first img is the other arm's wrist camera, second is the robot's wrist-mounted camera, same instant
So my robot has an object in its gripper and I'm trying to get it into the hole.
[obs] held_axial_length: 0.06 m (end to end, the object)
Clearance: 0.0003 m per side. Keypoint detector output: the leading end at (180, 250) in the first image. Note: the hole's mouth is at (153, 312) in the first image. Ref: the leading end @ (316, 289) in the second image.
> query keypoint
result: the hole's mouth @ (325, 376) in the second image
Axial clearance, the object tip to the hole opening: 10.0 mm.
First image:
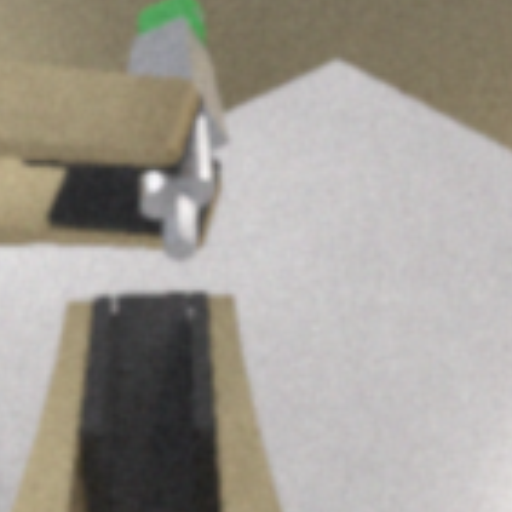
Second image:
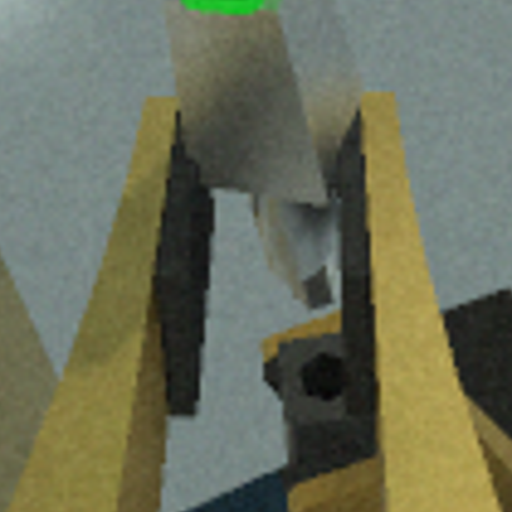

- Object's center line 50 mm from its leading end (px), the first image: (171, 46)
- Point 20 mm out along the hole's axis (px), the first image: (151, 198)
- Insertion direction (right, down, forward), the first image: [0.00, 0.64, -0.77]
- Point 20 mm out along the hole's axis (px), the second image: (320, 267)
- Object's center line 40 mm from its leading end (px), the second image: (255, 37)
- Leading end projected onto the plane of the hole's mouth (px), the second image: (319, 342)
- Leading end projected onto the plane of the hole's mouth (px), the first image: (182, 310)
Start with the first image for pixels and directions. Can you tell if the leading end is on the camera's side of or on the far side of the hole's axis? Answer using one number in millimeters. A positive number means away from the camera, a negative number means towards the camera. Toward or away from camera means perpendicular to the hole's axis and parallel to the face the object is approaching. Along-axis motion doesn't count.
-0.2
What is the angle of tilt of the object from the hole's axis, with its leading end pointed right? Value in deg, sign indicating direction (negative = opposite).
-0.2
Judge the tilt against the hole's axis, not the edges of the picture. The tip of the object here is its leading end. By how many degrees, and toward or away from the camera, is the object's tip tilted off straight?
5.8 degrees, toward the camera.
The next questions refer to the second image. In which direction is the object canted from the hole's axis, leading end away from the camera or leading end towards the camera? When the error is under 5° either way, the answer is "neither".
neither
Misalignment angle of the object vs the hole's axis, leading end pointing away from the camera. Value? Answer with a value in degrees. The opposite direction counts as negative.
0.8
